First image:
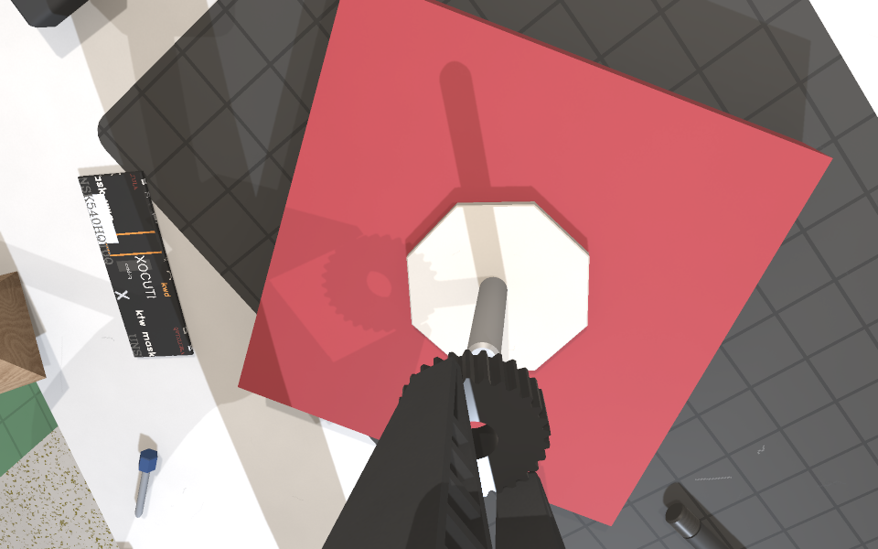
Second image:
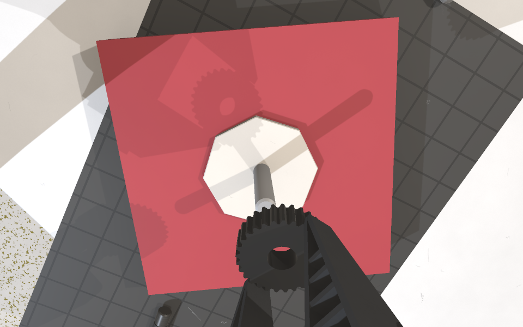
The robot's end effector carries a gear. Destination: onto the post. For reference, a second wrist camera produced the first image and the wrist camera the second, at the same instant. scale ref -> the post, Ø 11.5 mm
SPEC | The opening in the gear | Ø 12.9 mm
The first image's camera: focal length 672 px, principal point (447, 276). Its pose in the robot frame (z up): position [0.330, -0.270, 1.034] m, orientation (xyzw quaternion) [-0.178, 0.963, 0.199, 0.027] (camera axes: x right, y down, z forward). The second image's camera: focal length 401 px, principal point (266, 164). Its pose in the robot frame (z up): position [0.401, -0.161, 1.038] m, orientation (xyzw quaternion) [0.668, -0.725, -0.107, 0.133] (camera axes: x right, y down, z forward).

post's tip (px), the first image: (482, 359)
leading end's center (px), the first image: (471, 410)
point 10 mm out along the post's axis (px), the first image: (480, 375)
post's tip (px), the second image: (265, 208)
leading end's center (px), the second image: (281, 240)
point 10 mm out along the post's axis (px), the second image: (266, 217)
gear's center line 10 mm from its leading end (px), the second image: (281, 255)
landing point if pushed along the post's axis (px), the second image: (275, 204)
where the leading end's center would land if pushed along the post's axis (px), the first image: (482, 344)
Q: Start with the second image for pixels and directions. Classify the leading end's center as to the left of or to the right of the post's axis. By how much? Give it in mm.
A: right, 5.4 mm
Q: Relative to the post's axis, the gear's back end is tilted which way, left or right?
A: left
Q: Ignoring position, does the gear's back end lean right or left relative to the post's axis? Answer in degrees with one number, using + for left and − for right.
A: 4
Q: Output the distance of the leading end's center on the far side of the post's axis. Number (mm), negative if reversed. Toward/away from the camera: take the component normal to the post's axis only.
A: -2.0
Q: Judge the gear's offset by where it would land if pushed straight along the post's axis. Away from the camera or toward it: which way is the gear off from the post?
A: toward
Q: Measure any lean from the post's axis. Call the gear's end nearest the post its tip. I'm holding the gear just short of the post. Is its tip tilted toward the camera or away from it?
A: Toward the camera.
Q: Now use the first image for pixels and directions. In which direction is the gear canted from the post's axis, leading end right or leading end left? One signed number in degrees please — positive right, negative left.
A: -8
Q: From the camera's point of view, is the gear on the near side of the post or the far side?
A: The near side.
